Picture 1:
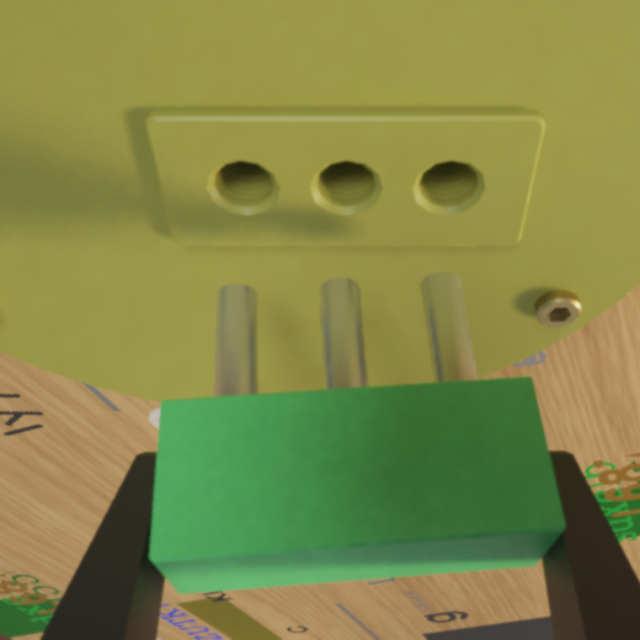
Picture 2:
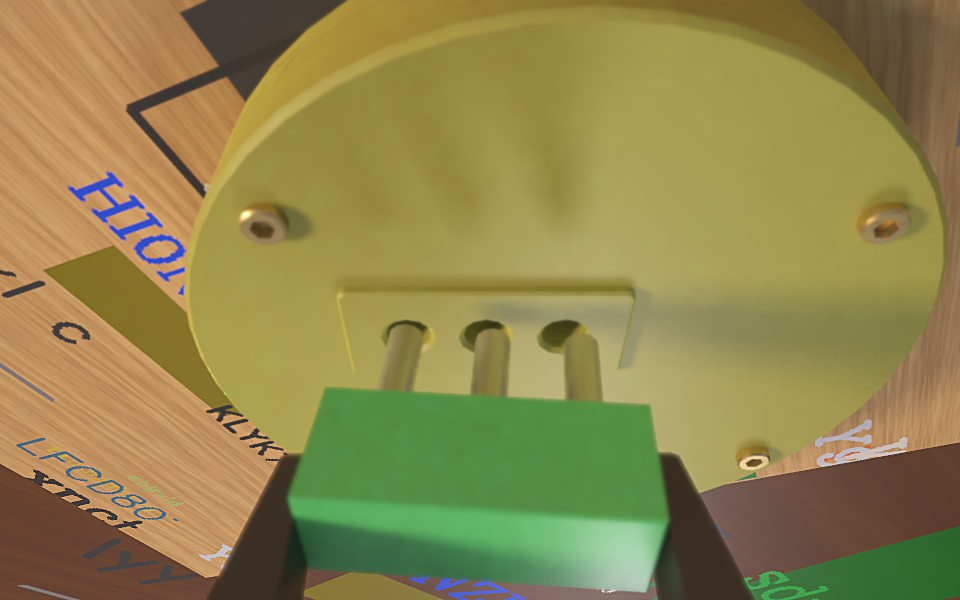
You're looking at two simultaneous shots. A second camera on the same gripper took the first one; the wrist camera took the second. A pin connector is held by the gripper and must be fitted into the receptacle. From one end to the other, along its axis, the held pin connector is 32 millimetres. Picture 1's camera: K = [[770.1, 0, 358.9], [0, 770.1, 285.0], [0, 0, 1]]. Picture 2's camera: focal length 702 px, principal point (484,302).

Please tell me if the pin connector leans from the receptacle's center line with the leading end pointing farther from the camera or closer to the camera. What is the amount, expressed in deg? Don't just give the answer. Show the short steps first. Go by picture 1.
Leading end at (339,288)
30 mm back along its center line: (358,547)
If it were straight, that would be at (335,530)
The difference has a component of 20.5 px farther from the camera
At about 4.59 px/mm, that's 20.5 / 4.59 = 4.5 mm
Its tail end leans asin(4.5 / 30) = 9° that way, so its leading end points closer to the camera
Answer: Closer, 9°
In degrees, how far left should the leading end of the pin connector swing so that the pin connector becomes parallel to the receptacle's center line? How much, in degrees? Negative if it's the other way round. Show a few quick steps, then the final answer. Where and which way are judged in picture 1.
Leading end at (339,288)
30 mm back along its center line: (358,547)
If it were straight, that would be at (335,530)
The difference has a component of 24.1 px right
At about 10.62 px/mm, that's 24.1 / 10.62 = 2.3 mm
Its tail end leans asin(2.3 / 30) = 4° that way, so its leading end points left
Answer: -4
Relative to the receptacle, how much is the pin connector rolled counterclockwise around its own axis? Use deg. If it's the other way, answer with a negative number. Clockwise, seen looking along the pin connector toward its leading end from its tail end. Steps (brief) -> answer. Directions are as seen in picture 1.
Across its leading end, its midline runs from (218,296) to (458,281)
Matched to the receptacle, that would run from (218,296) to (458,281)
So it's rolled about 0°
Answer: 0
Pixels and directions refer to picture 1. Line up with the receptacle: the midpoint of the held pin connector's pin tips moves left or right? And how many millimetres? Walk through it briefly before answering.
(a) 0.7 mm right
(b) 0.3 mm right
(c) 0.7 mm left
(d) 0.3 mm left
Leading end at (339,288), receptacle at (346,188)
Gap along the axis ≈ 7.9 mm
Pushed straight in, it lands at (340,241)
Its miss has a component of 5.6 px left
Scale that way ≈ 8.27 px/mm
Offset = 5.6 / 8.27 = 0.7 mm
Answer: a
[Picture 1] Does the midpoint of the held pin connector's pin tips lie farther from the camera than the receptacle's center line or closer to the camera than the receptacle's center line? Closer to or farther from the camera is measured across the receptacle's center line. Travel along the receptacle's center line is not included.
Farther
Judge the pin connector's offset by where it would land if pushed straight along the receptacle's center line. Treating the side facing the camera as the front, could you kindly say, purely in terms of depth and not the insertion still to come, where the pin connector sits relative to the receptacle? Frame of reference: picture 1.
Behind it
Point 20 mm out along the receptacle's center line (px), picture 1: (345,320)
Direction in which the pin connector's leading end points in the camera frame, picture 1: [-0.08, -0.83, 0.55]
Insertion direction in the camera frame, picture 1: [-0.01, -0.74, 0.67]
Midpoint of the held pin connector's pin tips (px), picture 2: (493,341)
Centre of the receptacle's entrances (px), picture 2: (486,337)
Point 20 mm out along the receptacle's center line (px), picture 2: (487,451)
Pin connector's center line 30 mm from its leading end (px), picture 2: (477,534)
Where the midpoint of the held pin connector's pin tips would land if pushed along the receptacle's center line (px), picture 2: (492,299)
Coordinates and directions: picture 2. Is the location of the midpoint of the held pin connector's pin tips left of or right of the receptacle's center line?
Right
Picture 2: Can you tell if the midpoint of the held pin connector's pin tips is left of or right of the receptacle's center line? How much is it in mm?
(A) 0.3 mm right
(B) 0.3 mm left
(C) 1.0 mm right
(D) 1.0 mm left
C
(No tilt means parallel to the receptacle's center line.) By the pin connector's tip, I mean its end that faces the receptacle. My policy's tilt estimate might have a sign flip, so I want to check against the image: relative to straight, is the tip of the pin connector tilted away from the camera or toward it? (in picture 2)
The tip is tilted away from the camera.
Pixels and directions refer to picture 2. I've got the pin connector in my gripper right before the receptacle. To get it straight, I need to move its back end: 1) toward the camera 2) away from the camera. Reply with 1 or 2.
2
